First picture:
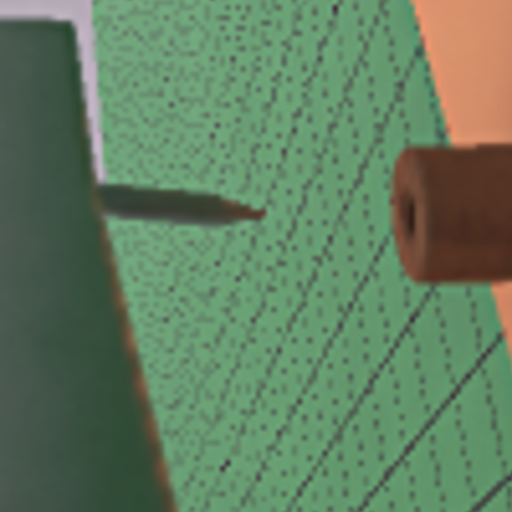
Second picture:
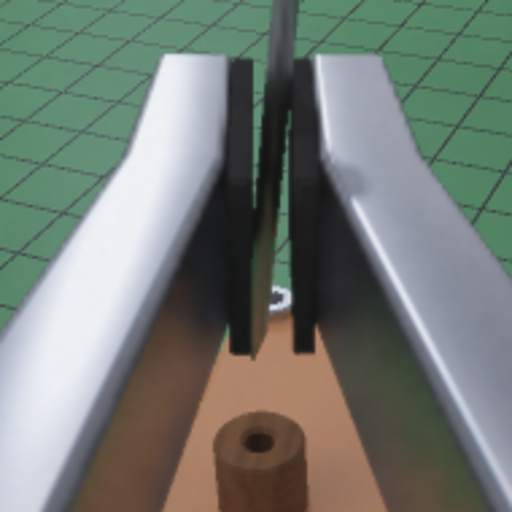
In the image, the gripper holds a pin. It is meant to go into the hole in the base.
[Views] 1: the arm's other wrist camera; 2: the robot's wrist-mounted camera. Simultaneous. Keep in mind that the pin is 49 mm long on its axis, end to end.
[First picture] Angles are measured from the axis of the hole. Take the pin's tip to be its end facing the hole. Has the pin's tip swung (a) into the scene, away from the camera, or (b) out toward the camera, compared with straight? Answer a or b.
a
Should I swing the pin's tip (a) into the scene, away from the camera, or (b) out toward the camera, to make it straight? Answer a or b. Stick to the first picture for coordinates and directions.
b
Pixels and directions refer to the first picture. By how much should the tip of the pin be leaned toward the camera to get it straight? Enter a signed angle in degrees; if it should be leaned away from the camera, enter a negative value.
4°
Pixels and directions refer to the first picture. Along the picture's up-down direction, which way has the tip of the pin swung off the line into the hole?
Downward
